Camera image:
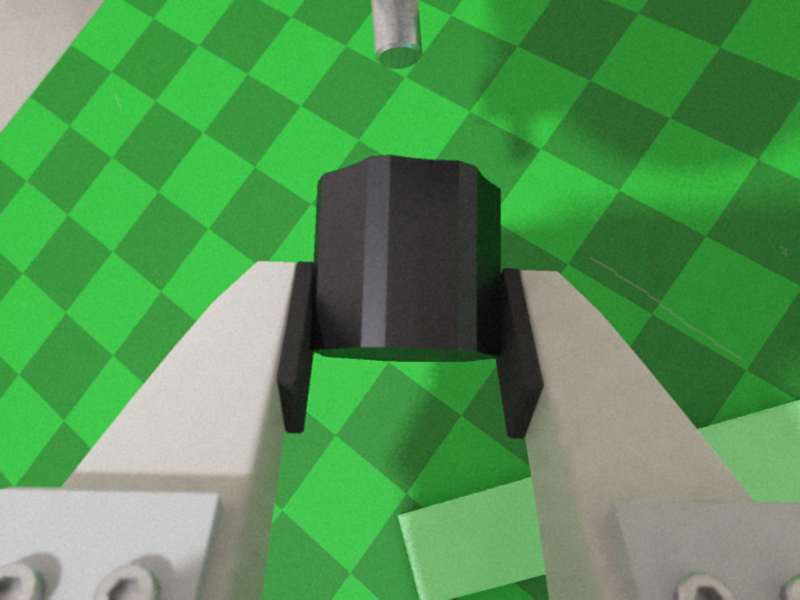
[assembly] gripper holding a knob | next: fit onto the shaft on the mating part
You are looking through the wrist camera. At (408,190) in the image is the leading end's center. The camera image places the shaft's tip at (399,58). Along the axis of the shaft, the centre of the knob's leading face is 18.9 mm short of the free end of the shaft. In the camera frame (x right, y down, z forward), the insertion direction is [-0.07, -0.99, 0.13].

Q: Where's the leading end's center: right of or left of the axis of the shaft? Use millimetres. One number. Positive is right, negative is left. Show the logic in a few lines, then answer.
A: Leading end at (408,190), shaft at (399,58)
Gap along the axis ≈ 18.9 mm
Pushed straight on, it lands at (398,58)
Its miss has a component of 0.4 px left
Scale that way ≈ 7.22 px/mm
Offset = 0.4 / 7.22 = 0.1 mm
Final answer: -0.1

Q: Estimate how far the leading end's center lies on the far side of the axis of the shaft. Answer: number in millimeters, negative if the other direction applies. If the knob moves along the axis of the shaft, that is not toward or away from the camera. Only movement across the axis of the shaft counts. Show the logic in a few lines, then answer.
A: Leading end at (408,190), shaft at (399,58)
Gap along the axis ≈ 18.9 mm
Pushed straight on, it lands at (398,58)
Its miss has a component of 0.2 px farther from the camera
Scale that way ≈ 3.84 px/mm
Offset = 0.2 / 3.84 = 0.1 mm
Final answer: +0.1

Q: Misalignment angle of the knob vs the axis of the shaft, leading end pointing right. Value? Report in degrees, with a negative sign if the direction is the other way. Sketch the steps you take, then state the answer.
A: Leading end at (408,190)
20 mm back along its center line: (404,338)
If it were straight, that would be at (419,338)
The difference has a component of 14.4 px left
At about 7.72 px/mm, that's 14.4 / 7.72 = 1.9 mm
Its rear end leans asin(1.9 / 20) = 5° that way, so its leading end points right
Final answer: +5

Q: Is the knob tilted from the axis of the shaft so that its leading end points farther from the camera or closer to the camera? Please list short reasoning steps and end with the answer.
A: If it were straight, the knob would be seen about 72° from end-on
It's seen about 70° from end-on
Its rear end leans 72 - 70 = 2° closer to the camera, so its leading end points farther from the camera
Final answer: Farther
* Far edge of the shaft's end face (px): (399,68)
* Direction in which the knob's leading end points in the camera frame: [0.03, -0.99, 0.17]
